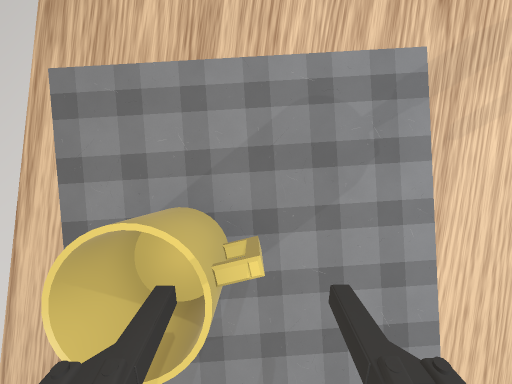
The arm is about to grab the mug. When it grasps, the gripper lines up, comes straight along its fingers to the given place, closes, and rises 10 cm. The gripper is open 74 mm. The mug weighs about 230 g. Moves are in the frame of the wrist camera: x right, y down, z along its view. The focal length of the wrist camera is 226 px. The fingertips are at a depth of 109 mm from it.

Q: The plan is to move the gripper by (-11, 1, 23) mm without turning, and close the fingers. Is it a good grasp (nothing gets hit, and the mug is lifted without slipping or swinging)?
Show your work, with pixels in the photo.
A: Open fingertips: (170, 277) and (297, 277)
Their height above the table: 66 mm
Way in: clear.
The fingers overlap it by 21 mm from their tips.
Width at the pads: 32 mm
Once gripped, the pads press on it about 10° from head-on.
Weight: about 230 g
Center of mass: (173, 268)
The pads can hold that.
Answer: Yes.

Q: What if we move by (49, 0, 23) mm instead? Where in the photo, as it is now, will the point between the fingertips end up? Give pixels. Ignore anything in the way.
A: (337, 276)

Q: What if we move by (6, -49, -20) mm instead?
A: (268, 192)
